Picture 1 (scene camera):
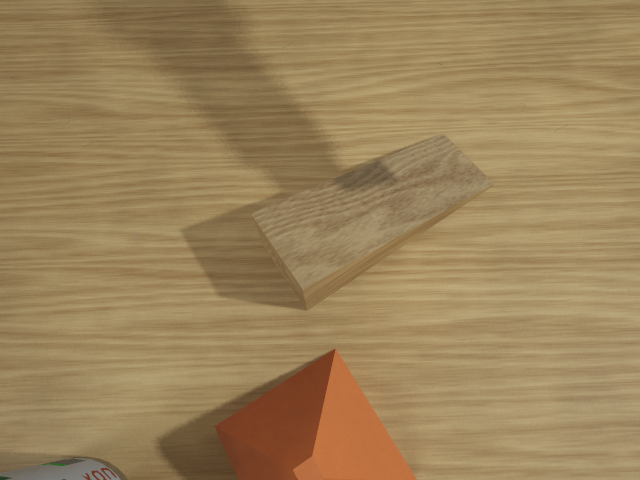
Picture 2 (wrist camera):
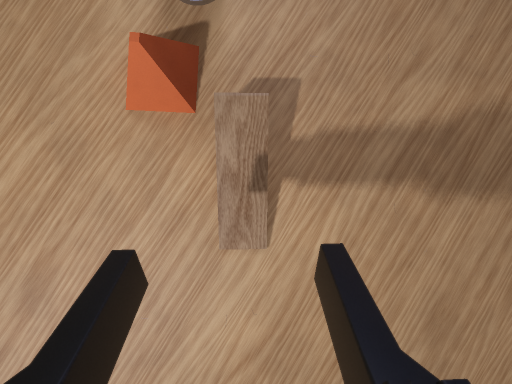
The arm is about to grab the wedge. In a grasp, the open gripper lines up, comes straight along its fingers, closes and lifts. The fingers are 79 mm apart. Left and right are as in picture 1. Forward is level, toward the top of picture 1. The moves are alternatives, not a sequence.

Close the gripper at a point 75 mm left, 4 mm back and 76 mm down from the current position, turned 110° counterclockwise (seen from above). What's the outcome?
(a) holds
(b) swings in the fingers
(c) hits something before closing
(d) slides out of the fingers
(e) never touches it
c

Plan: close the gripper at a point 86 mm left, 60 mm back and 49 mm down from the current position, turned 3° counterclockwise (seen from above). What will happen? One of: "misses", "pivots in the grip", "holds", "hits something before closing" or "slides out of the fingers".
misses

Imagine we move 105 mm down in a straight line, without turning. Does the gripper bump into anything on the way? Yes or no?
Yes

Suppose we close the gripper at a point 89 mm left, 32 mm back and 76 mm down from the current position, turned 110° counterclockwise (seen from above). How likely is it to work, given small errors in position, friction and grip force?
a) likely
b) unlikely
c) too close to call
b

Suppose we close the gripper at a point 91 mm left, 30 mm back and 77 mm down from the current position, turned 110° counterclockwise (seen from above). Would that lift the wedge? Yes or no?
No

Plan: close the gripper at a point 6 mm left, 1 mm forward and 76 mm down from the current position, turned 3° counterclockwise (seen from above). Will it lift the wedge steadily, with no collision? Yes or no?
No

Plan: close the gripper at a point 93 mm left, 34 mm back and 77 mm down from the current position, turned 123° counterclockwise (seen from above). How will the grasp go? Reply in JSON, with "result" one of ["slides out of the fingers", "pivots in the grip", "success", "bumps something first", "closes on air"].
{"result": "slides out of the fingers"}

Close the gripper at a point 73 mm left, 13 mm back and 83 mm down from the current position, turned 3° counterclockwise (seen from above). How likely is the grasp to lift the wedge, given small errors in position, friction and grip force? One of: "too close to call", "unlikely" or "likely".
unlikely

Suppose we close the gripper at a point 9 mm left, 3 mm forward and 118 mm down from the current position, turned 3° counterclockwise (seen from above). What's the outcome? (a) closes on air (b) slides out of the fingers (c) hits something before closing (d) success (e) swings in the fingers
c
